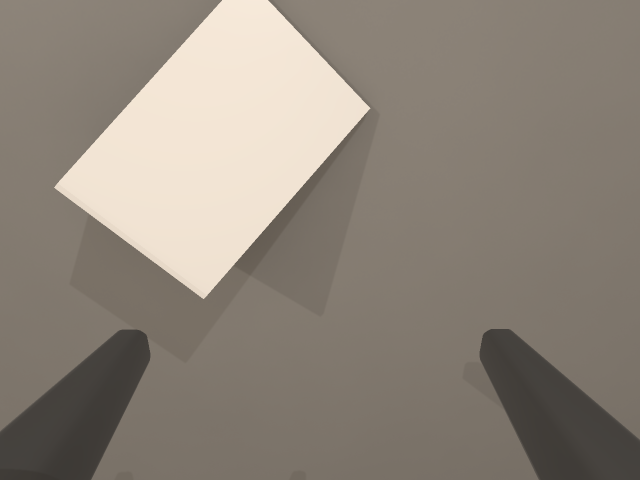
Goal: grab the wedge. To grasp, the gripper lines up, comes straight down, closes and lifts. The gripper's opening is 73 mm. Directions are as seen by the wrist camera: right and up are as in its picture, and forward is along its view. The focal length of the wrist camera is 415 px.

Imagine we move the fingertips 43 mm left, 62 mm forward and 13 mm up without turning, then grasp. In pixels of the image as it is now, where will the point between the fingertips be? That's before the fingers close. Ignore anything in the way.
[202, 268]

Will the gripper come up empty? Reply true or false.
true

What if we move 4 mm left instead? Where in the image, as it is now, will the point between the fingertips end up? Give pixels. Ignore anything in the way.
[297, 345]

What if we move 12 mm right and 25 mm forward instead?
[361, 322]
